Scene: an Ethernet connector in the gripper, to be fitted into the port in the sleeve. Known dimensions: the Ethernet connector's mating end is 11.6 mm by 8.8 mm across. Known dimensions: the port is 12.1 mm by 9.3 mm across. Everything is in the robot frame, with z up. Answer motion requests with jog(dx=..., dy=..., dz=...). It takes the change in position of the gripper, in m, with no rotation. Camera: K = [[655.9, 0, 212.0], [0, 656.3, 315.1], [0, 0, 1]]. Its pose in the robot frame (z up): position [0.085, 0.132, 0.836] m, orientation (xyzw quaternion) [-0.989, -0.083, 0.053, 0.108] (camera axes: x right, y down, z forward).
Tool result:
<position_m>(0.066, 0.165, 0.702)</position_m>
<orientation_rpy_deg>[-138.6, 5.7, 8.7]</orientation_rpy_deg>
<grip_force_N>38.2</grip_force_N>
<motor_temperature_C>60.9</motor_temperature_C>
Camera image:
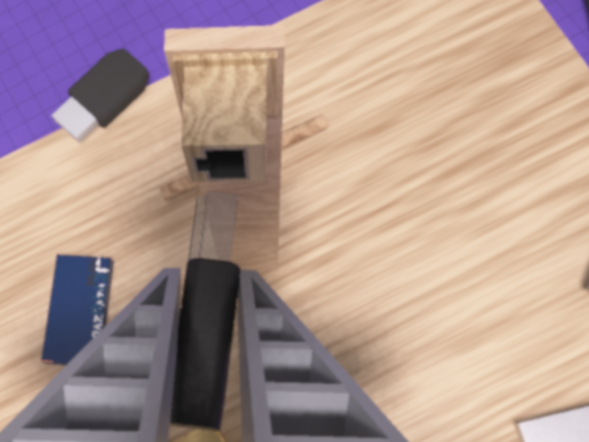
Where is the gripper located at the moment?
(0.066, 0.165, 0.702)
